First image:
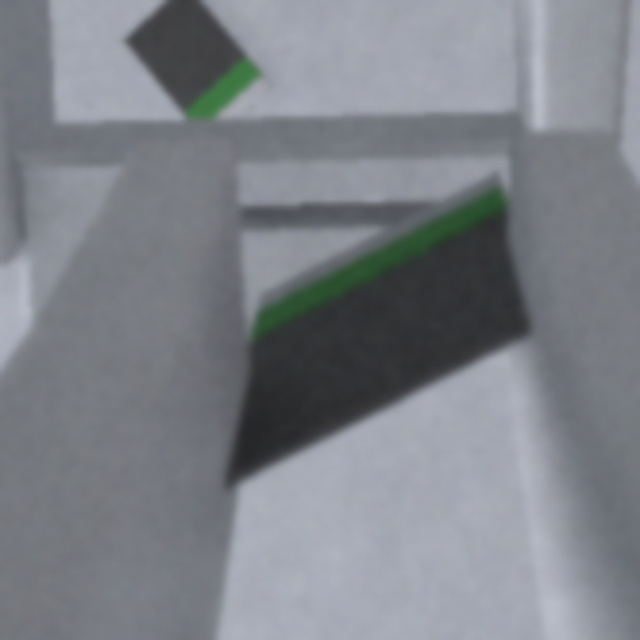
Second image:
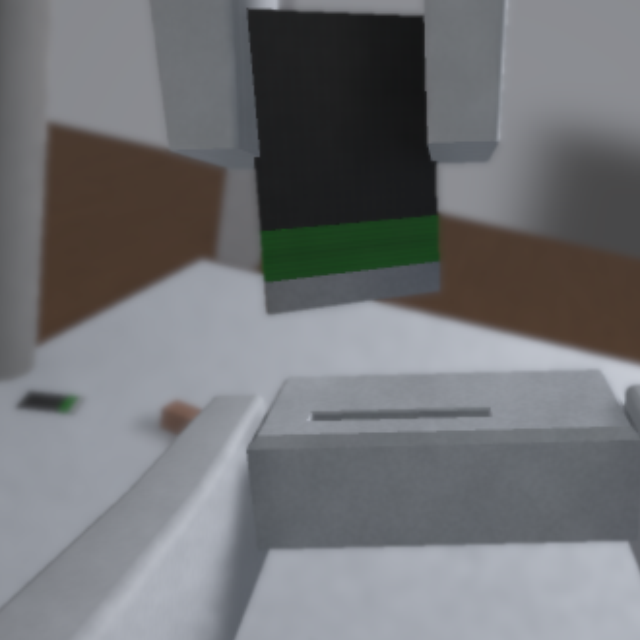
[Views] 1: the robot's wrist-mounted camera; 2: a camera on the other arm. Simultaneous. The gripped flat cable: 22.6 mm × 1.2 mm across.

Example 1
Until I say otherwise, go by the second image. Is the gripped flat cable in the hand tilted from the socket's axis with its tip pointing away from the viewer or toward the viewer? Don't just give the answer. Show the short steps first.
If it were straight, the gripped flat cable would be seen about 73° from end-on
It's seen about 75° from end-on
Its rear end leans 75 - 73 = 2° away from the viewer, so its tip points toward the viewer
So: Toward

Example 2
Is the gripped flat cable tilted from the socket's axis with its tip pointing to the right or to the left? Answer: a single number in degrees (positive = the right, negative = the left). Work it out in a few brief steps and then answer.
Tip at [357, 301]
30 mm back along its center line: [344, 49]
If it were straight, that would be at [341, 49]
The difference has a component of 3.4 px to the right
At about 8.82 px/mm, that's 3.4 / 8.82 = 0.4 mm
Its rear end leans asin(0.4 / 30) = 1° that way, so its tip points to the left
So: -1

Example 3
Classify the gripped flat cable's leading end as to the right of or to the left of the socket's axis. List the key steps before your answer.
Tip at [357, 301], socket at [399, 413]
Gap along the axis ≈ 16.5 mm
Pushed straight in, it lands at [364, 421]
Its miss has a component of 35.4 px to the left
Scale that way ≈ 7.58 px/mm
Offset = 35.4 / 7.58 = 4.7 mm
So: Left

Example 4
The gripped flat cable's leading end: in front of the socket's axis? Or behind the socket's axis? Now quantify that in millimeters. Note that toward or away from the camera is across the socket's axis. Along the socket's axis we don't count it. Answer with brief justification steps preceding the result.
The second image: tip at [357, 301], socket at [399, 413]
The first image: tip at [381, 238], socket at [336, 214]
Let g be the gap along the axis, d the offset away from the second image's camera, and s the offset to the right in the second image
s ≈ -4.7 mm
In the second image it looks 14.1 mm out along the axis: 0.9 g + 0.43 d + 0.01 s = 14.1
In the first image it looks 1.4 mm out along the axis: 0.25 g + 0.93 d + 0.25 s = 1.4
Solving: g = 16.5 mm, d = -1.7 mm
So: In front, 1.7 mm

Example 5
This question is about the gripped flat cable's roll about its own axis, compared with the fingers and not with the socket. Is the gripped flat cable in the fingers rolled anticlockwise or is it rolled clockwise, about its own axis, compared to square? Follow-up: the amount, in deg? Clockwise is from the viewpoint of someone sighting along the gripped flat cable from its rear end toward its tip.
Anticlockwise, 27°

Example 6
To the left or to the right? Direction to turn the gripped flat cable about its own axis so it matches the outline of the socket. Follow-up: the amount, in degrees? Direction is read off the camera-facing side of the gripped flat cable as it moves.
Left, 27°
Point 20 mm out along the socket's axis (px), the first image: [327, 277]
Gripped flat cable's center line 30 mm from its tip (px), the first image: [376, 381]
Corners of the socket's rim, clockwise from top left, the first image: [211, 205], [460, 199], [461, 224], [211, 230]
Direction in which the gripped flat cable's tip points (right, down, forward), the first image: [0.01, -0.11, 0.99]
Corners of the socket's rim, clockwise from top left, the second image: [312, 412], [488, 407], [489, 415], [309, 420]
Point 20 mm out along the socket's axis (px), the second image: [392, 269]
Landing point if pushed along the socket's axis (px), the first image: [382, 191]

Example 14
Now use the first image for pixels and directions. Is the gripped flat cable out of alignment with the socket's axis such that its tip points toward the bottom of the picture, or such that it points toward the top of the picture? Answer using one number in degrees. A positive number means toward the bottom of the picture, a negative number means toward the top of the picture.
-2

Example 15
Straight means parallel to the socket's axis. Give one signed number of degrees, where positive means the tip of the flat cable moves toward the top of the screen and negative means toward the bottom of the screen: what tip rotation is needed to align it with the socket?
-2
